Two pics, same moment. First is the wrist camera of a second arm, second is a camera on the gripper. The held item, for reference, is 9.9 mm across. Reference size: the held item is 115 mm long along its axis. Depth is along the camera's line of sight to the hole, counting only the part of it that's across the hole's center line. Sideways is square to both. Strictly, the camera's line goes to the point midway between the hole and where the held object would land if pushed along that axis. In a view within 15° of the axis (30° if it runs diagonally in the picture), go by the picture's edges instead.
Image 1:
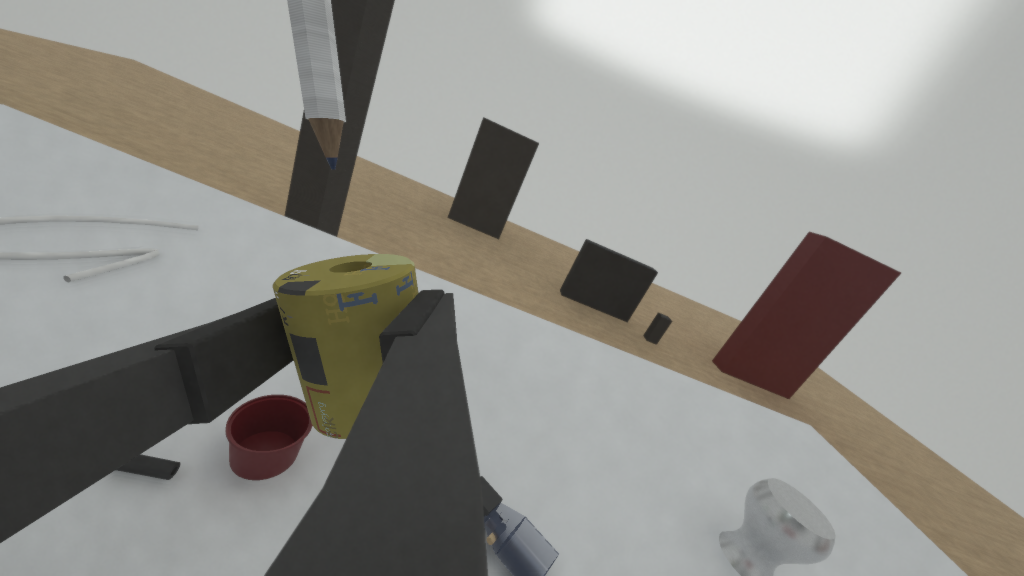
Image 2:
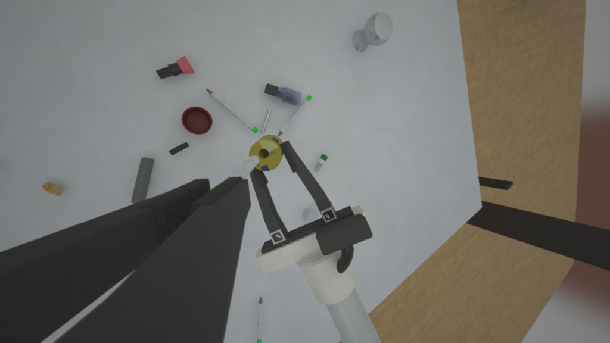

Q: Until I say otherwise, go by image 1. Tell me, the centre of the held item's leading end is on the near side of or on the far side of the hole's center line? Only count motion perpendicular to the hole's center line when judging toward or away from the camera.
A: Far side
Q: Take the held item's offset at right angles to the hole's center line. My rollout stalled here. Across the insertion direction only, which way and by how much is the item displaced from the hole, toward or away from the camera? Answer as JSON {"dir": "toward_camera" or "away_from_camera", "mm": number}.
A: {"dir": "away_from_camera", "mm": 3.1}
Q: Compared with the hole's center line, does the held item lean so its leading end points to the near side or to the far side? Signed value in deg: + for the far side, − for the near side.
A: -1.0
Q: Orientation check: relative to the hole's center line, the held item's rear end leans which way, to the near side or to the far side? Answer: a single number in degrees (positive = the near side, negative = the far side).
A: -1.0
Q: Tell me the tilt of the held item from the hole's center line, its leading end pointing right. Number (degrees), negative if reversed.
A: -3.3
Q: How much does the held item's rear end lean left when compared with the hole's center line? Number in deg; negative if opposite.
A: -3.3
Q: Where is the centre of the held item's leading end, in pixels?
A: x=333, y=169
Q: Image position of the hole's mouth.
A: x=351, y=266
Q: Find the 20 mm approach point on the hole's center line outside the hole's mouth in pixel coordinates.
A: x=337, y=199
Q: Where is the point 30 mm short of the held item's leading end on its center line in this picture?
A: x=316, y=47
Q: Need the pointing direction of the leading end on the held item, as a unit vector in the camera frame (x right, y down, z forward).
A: [-0.01, 0.96, 0.29]
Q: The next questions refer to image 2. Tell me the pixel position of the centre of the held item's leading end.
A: x=256, y=157
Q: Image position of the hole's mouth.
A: x=263, y=153
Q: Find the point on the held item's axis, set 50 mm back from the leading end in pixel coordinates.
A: x=245, y=169
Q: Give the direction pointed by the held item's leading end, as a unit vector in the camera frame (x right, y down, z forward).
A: [-0.05, -0.24, 0.97]
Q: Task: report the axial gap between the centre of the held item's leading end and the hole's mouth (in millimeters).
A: 27.9 mm
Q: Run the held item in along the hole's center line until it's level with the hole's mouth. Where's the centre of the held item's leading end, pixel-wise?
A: x=261, y=151
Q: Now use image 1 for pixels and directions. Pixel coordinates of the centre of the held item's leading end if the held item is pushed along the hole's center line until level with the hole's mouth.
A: x=352, y=264
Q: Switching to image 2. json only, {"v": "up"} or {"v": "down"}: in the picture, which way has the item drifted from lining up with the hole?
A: {"v": "up"}
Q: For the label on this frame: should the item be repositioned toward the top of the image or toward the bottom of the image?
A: Bottom
